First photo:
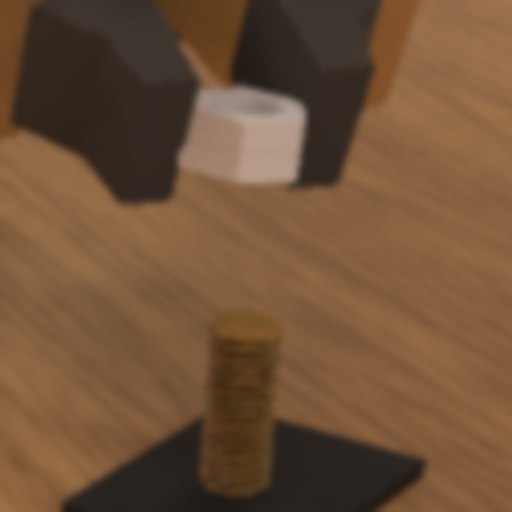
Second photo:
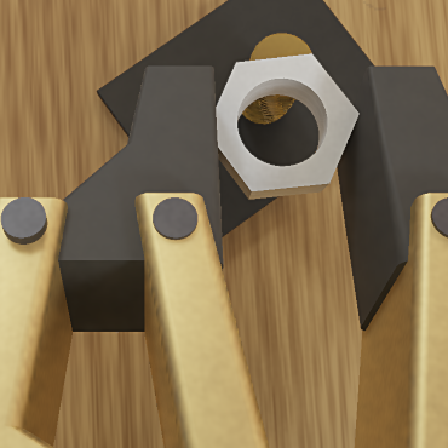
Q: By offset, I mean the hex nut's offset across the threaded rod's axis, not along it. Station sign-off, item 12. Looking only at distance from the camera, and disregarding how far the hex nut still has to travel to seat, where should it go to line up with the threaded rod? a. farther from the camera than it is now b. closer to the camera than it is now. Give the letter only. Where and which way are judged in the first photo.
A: b
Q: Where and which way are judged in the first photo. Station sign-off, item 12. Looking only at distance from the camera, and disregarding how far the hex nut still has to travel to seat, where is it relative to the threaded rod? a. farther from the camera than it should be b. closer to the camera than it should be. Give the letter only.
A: a
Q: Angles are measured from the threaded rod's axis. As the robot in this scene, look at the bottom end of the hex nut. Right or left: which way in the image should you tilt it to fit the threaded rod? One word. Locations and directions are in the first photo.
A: right
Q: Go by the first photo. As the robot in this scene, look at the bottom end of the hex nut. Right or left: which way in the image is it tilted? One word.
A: left
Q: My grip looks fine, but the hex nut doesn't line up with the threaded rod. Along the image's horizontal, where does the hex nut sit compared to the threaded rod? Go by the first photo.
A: To the left of it.
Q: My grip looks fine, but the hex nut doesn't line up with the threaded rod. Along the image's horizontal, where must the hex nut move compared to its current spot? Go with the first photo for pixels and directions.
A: To the right of it.
